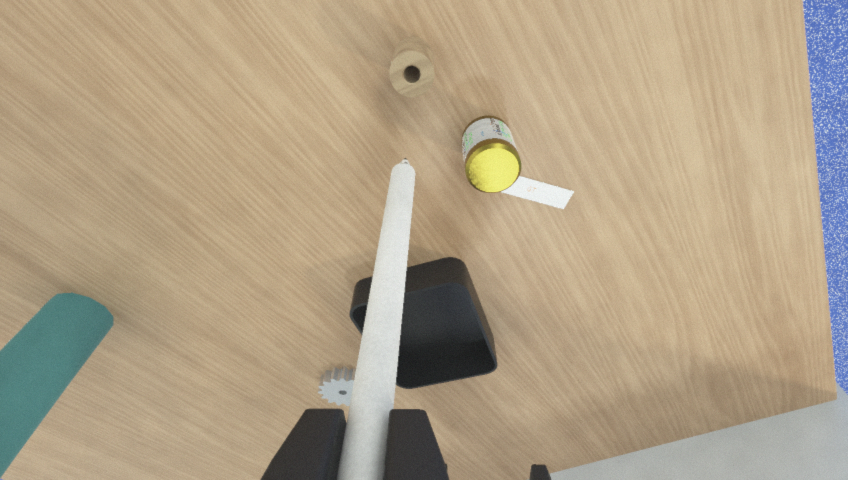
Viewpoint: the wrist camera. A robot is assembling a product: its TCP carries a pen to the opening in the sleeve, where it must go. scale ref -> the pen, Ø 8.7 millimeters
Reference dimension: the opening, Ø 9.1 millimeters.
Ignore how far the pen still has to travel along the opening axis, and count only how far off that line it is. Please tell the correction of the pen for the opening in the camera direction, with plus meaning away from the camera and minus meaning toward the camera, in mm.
-5 mm
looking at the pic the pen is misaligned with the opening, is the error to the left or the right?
to the right
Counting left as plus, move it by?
1 mm
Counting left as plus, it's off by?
-1 mm
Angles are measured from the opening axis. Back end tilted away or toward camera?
away
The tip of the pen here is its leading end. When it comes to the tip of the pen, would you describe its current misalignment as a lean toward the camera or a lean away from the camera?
Toward
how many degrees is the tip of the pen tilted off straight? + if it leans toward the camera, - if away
+2.0°
